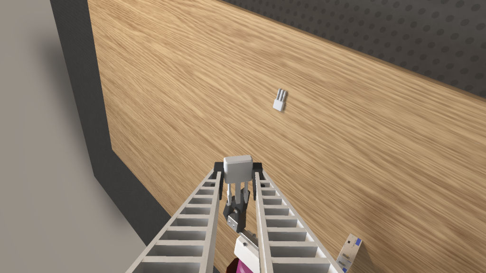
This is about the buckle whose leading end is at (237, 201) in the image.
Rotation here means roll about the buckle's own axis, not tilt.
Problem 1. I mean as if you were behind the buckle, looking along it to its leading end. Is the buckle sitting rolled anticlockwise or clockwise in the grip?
anticlockwise
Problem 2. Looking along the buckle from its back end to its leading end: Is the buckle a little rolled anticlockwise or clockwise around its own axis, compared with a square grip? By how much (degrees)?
11° anticlockwise
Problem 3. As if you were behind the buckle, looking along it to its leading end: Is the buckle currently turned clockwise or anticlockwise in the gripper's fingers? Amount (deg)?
11° anticlockwise
